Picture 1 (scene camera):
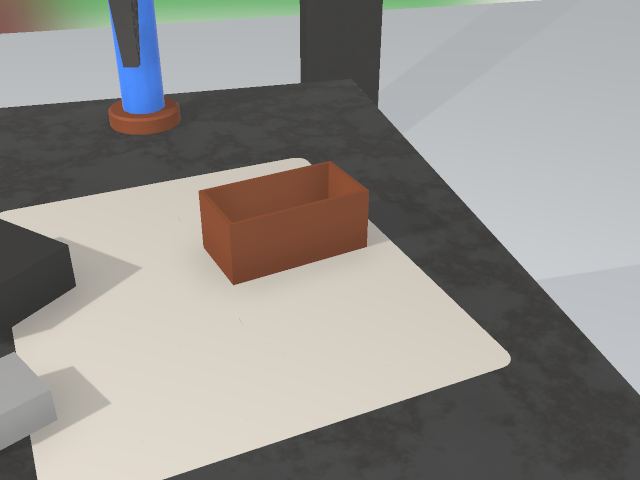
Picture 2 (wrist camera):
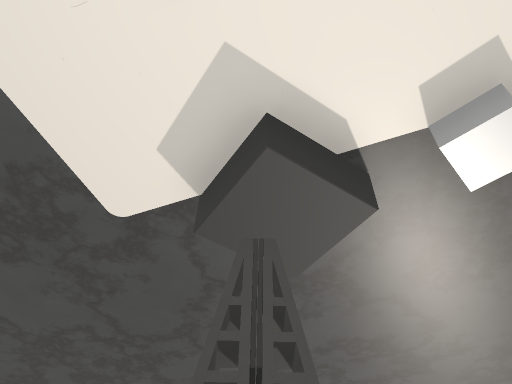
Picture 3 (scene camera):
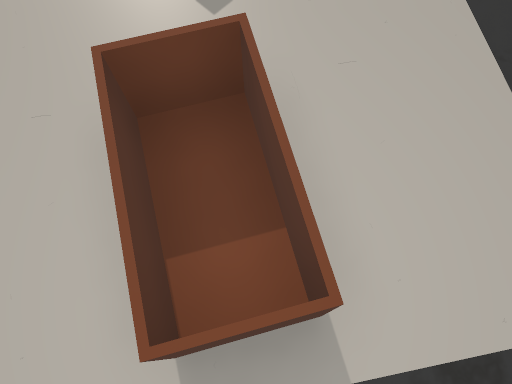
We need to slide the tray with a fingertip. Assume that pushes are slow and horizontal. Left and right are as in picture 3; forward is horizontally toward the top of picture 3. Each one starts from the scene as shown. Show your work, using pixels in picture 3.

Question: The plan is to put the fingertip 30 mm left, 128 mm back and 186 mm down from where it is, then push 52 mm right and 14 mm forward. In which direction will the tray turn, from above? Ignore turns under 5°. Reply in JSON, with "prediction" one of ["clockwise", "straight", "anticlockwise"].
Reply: Center of mass: [211, 191]
Path: [89, 222] to [193, 195]
Looking along the push, its line passes 7 mm left of the center of mass.
Pushing on the left turns it clockwise.
Answer: {"prediction": "clockwise"}

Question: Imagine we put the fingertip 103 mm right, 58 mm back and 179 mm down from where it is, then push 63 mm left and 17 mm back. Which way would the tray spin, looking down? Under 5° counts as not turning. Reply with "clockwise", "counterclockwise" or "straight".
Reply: Center of mass: [211, 191]
Path: [342, 94] to [228, 122]
Looking along the push, its line passes 40 mm right of the center of mass.
Pushing on the right turns it counterclockwise.
Answer: counterclockwise

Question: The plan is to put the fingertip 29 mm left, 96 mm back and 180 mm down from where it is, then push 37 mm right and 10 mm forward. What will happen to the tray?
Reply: Center of mass: [211, 191]
Path: [96, 159] to [168, 141]
Looking along the push, its line passes 38 mm left of the center of mass.
Pushing on the left turns it clockwise.
Answer: It slides, and turns clockwise by about 20° (seen from above).

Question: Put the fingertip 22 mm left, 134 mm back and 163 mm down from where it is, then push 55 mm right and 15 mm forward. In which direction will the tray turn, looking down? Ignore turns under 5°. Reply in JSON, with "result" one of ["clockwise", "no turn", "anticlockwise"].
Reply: Center of mass: [211, 191]
Path: [85, 219] to [207, 188]
Looking along the push, its line passes 1 mm right of the center of mass.
That leaves almost no lever to turn it.
Answer: {"result": "no turn"}

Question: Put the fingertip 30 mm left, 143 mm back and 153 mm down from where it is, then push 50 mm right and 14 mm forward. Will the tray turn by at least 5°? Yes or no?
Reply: Center of mass: [211, 191]
Path: [52, 233] to [173, 202]
Looking along the push, its line passes 7 mm right of the center of mass.
Pushing on the right turns it counterclockwise.
Answer: Yes
